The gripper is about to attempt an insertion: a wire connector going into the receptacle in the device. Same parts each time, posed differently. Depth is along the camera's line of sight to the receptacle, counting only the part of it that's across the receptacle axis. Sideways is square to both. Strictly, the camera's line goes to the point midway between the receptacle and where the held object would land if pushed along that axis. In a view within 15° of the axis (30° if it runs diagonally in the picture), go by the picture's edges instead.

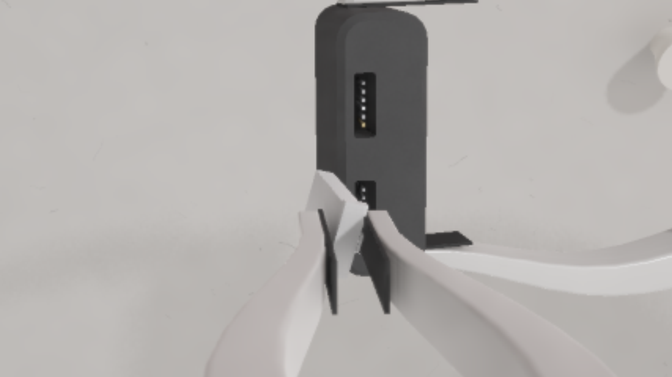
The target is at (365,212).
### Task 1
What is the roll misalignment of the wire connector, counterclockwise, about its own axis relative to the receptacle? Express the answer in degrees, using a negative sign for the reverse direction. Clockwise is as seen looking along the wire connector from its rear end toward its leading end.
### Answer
-15.5
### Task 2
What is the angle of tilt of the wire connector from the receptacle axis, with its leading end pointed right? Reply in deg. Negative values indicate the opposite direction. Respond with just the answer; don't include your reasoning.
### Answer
-4.2
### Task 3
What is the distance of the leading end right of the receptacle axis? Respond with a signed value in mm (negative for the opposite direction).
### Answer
-8.7
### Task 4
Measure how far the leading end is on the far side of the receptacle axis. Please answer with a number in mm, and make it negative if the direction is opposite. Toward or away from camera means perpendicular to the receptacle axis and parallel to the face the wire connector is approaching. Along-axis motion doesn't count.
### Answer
-10.3
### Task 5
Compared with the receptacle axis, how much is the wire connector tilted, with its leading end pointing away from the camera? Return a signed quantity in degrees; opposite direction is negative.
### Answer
-7.3
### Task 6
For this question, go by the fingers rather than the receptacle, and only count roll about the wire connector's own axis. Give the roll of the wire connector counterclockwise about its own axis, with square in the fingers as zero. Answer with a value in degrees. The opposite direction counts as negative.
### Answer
-15.5

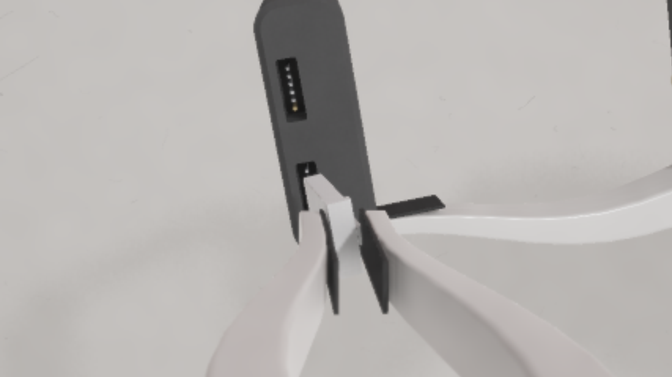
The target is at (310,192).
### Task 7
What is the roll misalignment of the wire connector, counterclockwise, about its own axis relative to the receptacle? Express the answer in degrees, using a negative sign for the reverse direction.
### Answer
0.4
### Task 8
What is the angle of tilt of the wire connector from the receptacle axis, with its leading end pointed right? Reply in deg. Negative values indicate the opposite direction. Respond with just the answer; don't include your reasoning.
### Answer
-13.1
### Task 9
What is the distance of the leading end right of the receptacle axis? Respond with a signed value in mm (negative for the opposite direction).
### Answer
1.7
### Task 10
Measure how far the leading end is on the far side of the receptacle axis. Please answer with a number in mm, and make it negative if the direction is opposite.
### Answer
-0.3
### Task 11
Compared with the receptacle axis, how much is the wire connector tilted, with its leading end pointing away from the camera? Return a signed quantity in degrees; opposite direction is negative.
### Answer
1.5
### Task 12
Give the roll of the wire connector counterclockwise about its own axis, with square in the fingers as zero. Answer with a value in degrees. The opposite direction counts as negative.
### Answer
10.4

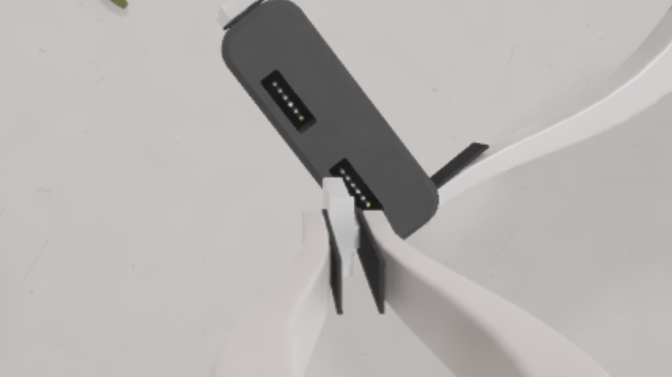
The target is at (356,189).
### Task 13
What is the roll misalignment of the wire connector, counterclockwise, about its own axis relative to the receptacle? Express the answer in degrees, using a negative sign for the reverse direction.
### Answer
-37.3
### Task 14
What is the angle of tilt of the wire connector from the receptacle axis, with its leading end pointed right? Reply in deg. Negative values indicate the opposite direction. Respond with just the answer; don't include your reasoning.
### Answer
2.3
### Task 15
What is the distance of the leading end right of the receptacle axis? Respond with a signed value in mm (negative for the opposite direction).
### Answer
-5.7
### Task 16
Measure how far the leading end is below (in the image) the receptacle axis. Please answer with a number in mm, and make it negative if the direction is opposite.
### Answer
4.4
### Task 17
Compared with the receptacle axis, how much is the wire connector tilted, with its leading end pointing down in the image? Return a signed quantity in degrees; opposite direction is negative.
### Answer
-2.0
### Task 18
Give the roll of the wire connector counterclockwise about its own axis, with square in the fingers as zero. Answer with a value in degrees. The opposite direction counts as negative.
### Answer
-0.5

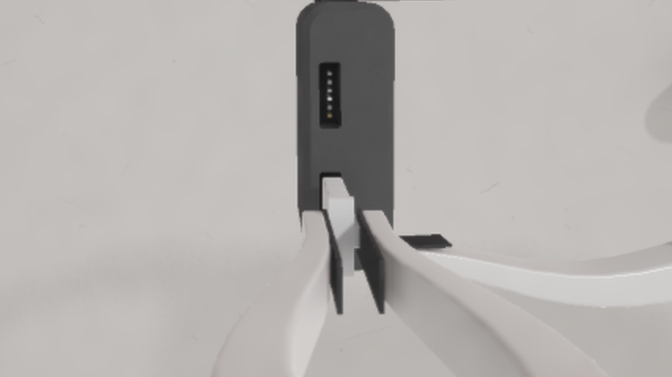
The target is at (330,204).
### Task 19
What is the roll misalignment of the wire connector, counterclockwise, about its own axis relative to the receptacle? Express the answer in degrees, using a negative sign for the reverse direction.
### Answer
0.0
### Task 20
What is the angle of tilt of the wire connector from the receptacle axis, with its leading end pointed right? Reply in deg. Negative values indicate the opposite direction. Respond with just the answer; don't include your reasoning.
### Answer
0.0
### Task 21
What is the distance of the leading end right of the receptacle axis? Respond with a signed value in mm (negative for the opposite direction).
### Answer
0.0
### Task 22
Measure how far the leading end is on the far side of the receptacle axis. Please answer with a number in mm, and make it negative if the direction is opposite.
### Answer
0.0
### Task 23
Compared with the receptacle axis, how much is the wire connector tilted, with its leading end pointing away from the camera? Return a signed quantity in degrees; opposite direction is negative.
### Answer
0.0
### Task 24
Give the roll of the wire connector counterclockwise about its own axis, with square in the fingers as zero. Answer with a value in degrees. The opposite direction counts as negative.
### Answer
0.0

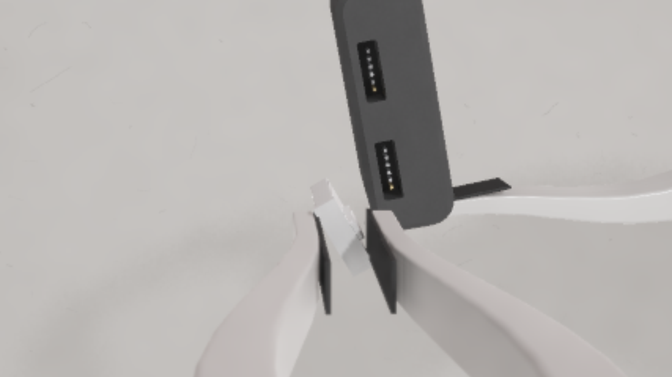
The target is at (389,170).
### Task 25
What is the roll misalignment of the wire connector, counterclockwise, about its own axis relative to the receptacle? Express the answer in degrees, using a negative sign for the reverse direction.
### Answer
19.7
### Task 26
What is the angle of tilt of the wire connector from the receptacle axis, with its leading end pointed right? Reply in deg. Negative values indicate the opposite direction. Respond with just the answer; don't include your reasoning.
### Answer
-3.1
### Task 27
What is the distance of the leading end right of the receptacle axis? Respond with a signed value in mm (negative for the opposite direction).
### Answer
-15.3
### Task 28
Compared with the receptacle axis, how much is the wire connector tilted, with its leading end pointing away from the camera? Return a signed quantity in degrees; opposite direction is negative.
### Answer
2.7
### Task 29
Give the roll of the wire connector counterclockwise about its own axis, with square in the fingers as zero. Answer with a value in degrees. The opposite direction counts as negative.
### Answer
29.9

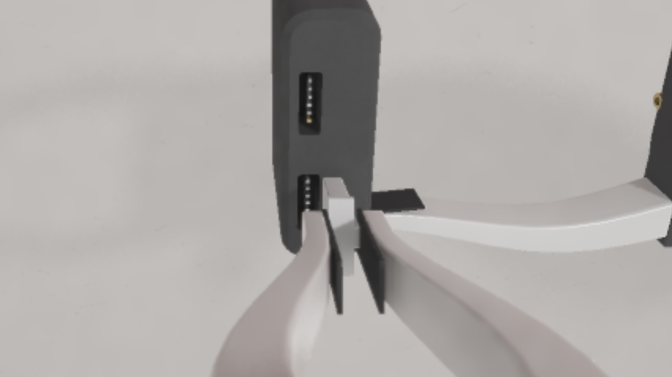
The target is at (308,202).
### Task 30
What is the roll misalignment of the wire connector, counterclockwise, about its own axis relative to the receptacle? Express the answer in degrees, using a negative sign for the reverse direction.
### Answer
0.0
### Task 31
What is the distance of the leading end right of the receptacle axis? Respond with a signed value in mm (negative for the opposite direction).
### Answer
5.2
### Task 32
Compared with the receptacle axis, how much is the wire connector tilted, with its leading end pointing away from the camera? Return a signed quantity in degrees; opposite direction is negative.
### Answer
19.2
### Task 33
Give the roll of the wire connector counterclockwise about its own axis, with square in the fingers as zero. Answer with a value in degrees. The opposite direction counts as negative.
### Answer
0.0

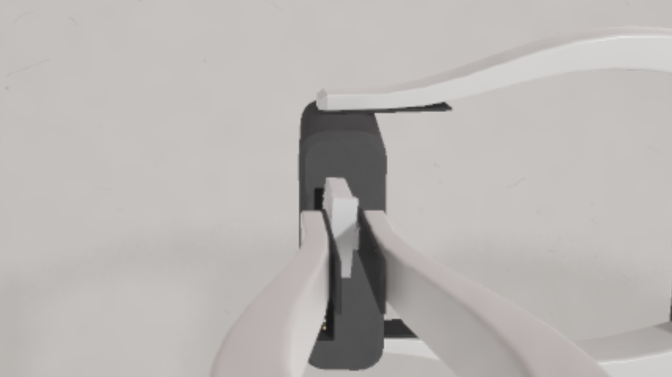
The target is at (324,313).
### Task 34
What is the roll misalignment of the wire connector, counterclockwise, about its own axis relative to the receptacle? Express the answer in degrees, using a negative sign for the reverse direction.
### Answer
-5.8
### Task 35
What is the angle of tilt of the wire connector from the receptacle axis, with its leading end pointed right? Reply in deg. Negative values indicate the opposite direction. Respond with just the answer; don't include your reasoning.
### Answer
-3.6
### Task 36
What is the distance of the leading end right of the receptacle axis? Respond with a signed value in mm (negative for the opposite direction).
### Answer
3.1
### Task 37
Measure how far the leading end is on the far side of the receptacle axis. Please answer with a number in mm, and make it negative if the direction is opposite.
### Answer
-32.5
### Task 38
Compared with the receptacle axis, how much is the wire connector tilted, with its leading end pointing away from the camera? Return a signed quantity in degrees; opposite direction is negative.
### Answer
5.4
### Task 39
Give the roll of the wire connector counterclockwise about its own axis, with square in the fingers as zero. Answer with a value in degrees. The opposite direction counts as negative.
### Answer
-5.8

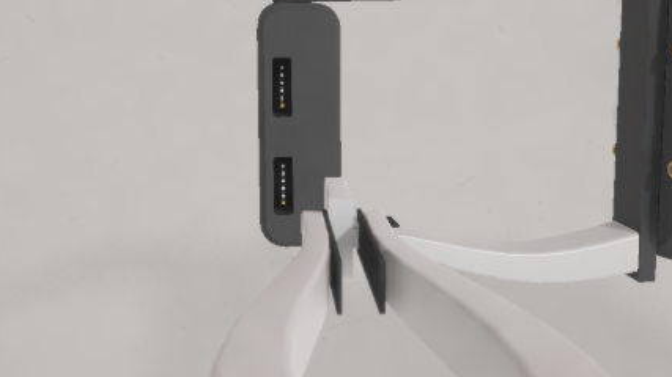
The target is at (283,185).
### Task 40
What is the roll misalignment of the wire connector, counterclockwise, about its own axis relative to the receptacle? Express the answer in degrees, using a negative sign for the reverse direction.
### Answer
0.0
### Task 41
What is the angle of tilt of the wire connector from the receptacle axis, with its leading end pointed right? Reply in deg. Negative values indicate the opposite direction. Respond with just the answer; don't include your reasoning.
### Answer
1.3
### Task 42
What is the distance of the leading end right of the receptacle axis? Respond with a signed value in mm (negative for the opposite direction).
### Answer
11.1
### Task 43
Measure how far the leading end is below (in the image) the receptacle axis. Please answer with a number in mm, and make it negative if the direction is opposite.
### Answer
-0.6
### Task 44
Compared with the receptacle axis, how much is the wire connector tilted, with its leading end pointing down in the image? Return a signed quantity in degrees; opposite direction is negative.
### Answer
-0.6
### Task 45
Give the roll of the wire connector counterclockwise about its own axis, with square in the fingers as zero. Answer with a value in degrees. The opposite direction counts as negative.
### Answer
0.0
